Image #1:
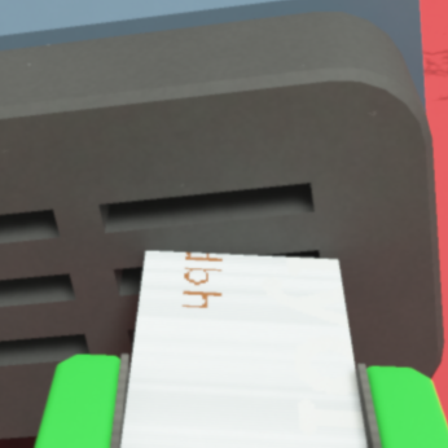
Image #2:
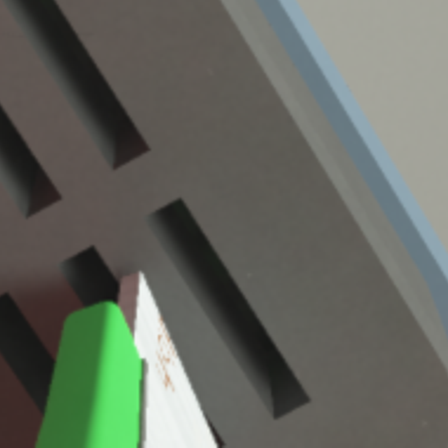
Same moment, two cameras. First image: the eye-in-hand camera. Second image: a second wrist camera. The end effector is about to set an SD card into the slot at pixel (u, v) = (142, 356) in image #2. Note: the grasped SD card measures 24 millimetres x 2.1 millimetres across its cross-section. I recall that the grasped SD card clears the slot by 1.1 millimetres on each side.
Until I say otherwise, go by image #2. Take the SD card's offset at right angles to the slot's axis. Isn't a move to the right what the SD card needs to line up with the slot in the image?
No

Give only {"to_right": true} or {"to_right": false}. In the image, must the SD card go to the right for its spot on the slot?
{"to_right": false}

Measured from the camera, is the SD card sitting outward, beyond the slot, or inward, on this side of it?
Outward

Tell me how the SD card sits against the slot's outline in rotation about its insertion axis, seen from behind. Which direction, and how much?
Clockwise, 9 degrees
